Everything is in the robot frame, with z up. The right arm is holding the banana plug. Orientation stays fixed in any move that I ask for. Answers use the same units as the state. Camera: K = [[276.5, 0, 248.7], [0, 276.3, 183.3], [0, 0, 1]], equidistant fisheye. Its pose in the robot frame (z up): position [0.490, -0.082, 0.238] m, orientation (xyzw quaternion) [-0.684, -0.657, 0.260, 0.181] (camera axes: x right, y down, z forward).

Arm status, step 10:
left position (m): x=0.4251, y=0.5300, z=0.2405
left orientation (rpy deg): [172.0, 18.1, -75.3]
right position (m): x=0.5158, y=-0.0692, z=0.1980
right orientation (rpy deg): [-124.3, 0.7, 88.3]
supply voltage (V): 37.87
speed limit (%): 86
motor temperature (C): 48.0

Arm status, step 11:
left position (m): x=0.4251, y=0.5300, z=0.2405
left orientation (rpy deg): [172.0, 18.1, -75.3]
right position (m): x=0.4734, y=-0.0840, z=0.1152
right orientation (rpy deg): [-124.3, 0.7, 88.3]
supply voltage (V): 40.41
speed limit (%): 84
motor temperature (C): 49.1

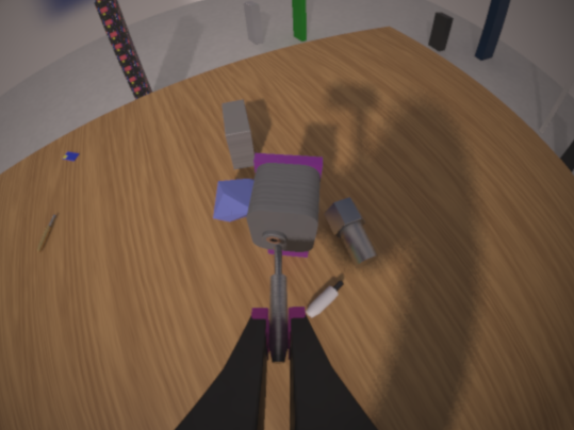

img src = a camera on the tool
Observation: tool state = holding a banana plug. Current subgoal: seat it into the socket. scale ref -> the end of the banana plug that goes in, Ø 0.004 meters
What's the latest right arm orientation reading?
[-124.3, 0.7, 88.3]
